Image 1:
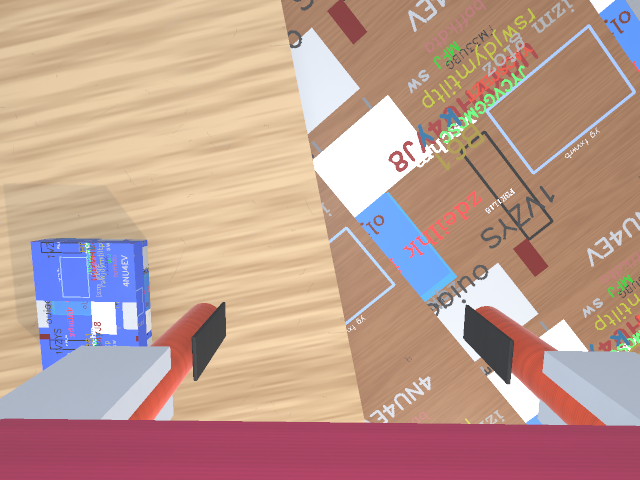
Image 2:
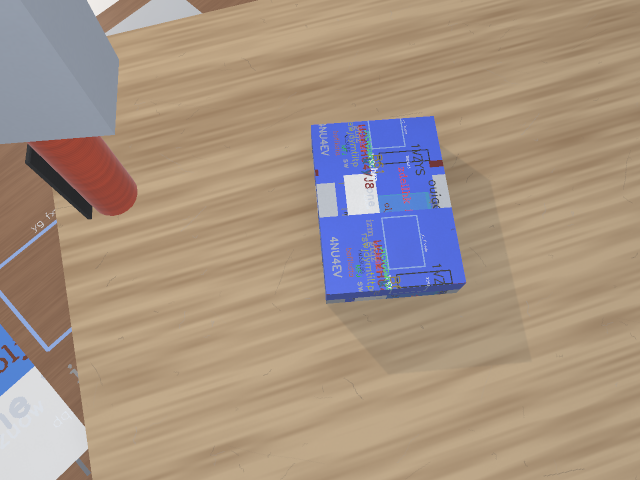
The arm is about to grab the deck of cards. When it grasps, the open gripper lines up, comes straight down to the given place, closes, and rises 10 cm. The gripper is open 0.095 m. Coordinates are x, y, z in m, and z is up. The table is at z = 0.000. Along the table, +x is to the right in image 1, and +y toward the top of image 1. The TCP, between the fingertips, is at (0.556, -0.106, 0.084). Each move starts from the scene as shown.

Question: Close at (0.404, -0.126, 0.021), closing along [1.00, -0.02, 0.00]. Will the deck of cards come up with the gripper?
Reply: No

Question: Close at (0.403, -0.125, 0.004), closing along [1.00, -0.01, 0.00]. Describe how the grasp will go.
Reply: It's held firmly, and lifts cleanly.

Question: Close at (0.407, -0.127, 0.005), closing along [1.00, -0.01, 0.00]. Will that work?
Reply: Yes

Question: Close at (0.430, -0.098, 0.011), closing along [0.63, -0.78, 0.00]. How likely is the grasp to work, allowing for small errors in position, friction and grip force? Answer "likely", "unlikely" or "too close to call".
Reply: unlikely

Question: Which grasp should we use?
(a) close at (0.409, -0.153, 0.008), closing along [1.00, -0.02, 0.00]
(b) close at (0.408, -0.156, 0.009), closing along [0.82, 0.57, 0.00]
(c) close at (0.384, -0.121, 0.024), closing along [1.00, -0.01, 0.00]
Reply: (a)

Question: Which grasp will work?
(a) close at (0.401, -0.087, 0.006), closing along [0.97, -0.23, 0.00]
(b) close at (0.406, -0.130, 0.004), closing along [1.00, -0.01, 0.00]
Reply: (b)

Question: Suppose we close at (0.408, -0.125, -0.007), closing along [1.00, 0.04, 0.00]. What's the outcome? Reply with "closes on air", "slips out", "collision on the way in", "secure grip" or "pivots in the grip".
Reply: collision on the way in

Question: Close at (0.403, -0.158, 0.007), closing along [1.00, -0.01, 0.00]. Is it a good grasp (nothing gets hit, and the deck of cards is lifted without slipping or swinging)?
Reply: Yes.
